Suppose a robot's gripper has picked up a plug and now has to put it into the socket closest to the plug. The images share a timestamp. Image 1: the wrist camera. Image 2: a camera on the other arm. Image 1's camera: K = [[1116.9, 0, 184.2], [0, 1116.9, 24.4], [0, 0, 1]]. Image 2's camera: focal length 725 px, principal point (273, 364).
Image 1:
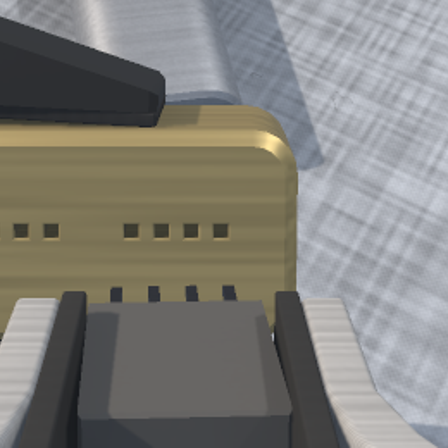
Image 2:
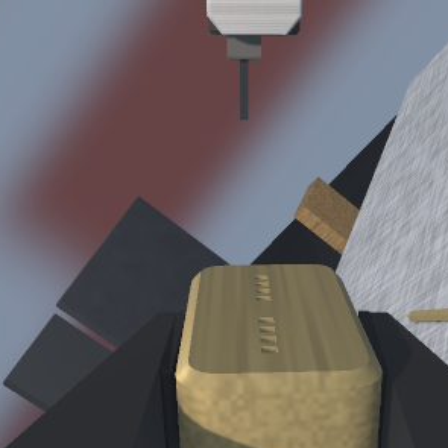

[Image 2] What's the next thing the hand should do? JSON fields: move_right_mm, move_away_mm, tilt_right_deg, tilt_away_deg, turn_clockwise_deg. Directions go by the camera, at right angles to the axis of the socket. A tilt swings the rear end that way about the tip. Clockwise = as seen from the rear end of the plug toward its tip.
{"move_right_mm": 2.5, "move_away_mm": 0.2, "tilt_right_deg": -1, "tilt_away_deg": -3, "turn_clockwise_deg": 0}
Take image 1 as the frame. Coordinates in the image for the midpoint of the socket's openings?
(176, 231)
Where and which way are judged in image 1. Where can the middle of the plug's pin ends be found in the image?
(172, 291)
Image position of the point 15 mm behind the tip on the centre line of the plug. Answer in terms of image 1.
(178, 362)
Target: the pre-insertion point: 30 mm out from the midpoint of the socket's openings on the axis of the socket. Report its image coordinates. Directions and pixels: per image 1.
(173, 334)
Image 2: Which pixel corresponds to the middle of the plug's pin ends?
(243, 117)
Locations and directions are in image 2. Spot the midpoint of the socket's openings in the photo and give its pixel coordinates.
(262, 287)
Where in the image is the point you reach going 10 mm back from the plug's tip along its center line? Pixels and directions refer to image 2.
(243, 42)
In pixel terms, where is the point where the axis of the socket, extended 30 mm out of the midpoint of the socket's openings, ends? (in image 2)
(260, 86)
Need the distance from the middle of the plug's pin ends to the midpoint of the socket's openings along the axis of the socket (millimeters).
26
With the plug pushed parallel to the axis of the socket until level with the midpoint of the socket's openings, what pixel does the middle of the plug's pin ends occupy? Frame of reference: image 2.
(246, 288)
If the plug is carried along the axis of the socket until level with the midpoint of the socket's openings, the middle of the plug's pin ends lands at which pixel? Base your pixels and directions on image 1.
(174, 210)
